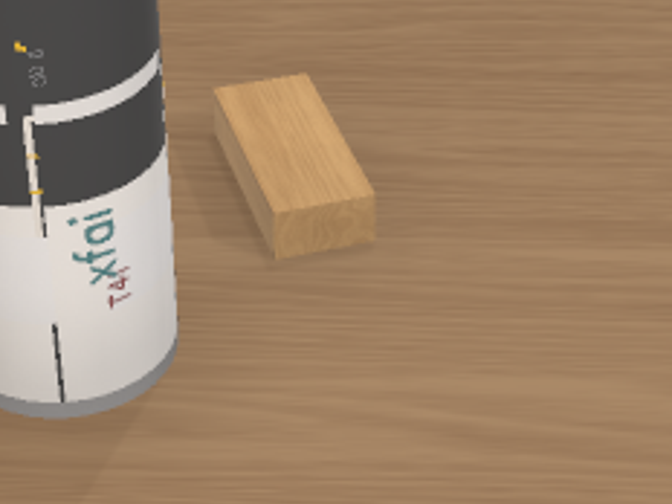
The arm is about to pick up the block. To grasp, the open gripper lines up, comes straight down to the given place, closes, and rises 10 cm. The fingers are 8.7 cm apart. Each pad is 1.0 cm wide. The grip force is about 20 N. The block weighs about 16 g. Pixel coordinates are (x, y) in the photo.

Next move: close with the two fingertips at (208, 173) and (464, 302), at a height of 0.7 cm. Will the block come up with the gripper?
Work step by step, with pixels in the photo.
Way in: clear.
The fingers overlap it by 0.8 cm from their tips.
They meet a corner or a slope.
That's too steep for friction to hold.
Answer: No.
